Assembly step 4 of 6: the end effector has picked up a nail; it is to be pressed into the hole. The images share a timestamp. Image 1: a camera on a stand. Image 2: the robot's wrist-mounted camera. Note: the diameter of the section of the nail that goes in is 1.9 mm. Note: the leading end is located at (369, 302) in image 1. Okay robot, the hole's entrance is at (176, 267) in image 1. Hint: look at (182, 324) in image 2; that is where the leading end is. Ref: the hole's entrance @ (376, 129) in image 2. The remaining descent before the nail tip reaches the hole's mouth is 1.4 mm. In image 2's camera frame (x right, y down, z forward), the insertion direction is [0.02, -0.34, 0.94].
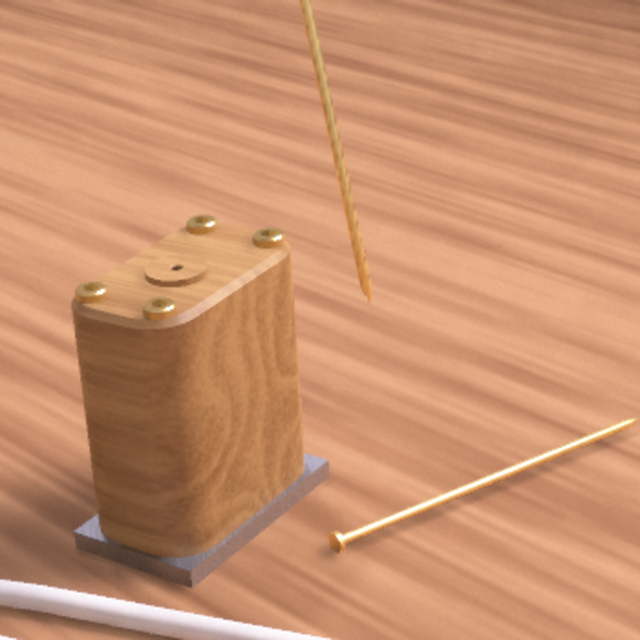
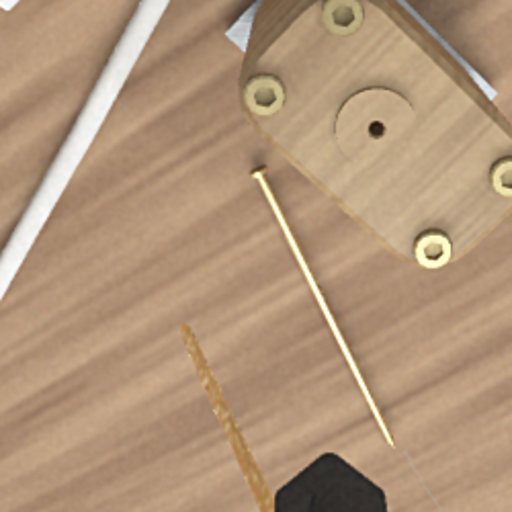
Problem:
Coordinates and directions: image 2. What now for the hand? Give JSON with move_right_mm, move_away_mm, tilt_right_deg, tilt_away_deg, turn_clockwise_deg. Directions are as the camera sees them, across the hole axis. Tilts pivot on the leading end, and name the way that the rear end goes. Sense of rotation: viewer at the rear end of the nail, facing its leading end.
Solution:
{"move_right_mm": 28.2, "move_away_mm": -32.4, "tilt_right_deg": -15, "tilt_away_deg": 7, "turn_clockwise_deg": 0}
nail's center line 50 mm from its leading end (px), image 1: (309, 21)
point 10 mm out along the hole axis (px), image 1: (171, 218)
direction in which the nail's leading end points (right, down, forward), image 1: [0.24, 0.94, 0.22]
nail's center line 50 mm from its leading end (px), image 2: (256, 482)
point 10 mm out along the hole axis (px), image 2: (383, 149)
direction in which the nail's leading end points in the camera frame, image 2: [-0.25, -0.22, 0.94]
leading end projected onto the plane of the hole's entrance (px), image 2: (183, 319)
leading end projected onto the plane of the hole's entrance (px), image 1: (369, 309)
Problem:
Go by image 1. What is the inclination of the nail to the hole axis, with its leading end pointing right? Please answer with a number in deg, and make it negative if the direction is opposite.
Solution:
8
